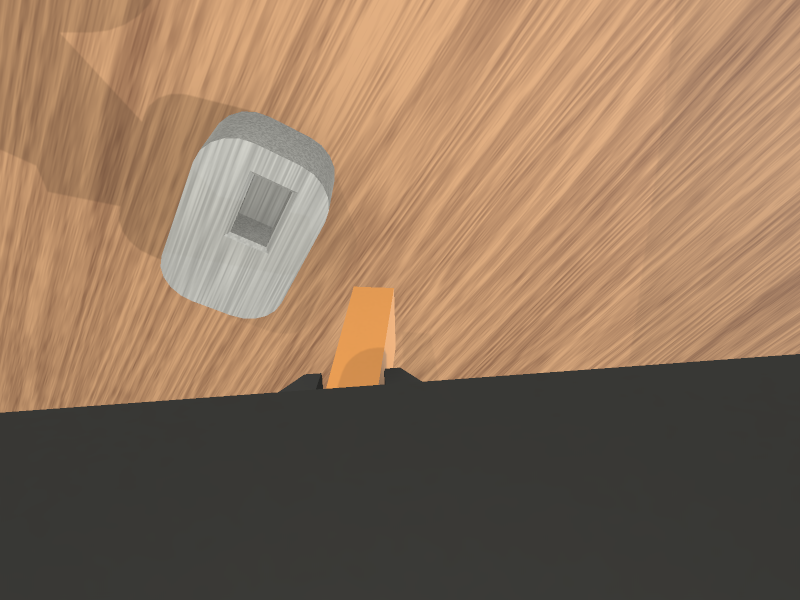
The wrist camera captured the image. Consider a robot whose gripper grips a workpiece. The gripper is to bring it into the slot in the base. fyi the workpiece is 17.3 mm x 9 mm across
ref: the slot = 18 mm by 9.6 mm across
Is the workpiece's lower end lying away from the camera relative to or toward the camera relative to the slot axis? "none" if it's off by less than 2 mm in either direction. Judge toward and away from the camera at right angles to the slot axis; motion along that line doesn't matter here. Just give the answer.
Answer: away
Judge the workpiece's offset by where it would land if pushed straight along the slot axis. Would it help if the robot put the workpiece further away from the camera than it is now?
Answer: No
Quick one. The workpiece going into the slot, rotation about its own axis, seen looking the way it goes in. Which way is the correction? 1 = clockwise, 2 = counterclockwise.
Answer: 1
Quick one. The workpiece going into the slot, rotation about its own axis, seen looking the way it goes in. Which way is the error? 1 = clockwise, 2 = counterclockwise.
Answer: 2
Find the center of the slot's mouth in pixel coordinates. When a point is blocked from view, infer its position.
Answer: [259, 214]
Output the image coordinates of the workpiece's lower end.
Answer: [375, 318]
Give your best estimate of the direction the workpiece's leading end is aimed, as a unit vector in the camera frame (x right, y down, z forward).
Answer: [0.08, -0.59, 0.81]
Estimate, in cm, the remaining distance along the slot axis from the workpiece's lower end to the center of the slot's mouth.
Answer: 2.23 cm
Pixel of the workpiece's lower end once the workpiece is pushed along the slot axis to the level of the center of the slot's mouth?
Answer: [377, 262]
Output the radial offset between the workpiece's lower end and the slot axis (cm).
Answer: 3.21
